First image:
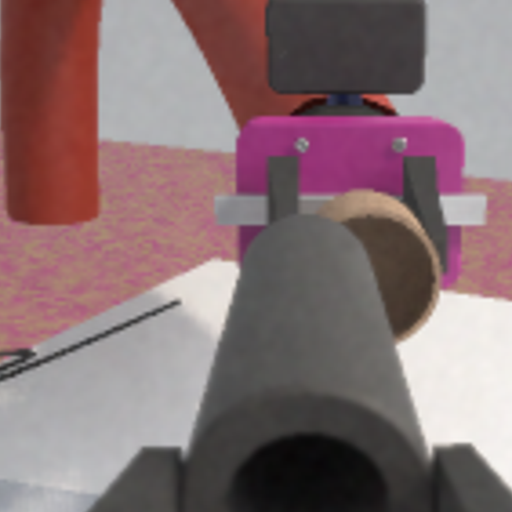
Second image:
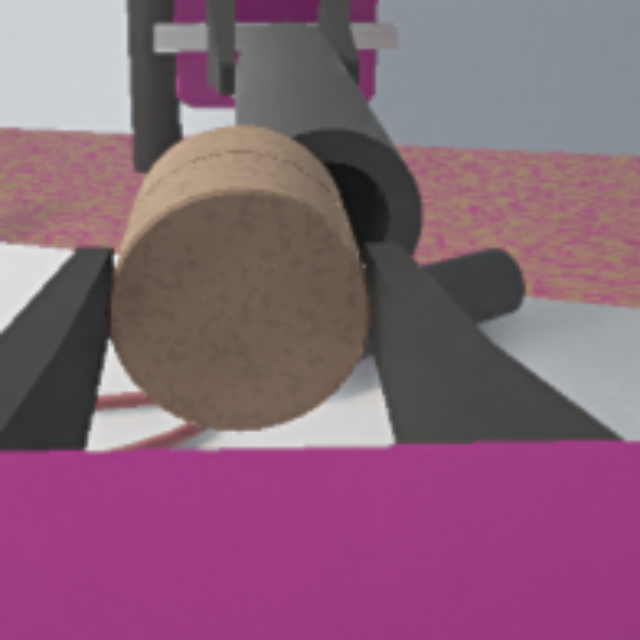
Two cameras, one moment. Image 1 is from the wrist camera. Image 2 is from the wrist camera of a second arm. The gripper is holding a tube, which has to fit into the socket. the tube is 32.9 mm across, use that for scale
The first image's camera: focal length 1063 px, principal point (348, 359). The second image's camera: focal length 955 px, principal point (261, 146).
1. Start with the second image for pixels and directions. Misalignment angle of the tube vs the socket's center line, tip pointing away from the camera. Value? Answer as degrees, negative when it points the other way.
0

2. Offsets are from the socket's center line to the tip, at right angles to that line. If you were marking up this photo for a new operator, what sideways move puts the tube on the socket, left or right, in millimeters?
Left, 16 mm
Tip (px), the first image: (306, 279)
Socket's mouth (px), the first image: (369, 280)
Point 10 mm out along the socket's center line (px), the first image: (372, 289)
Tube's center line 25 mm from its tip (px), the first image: (306, 302)
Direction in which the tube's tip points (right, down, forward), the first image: [-0.04, -0.28, 0.96]
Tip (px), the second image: (329, 219)
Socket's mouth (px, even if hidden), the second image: (238, 227)
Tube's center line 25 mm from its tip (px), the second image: (317, 178)
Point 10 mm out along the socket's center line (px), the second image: (238, 209)
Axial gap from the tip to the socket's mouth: 0.001 m
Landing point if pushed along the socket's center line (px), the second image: (330, 222)
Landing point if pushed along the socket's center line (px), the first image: (306, 278)
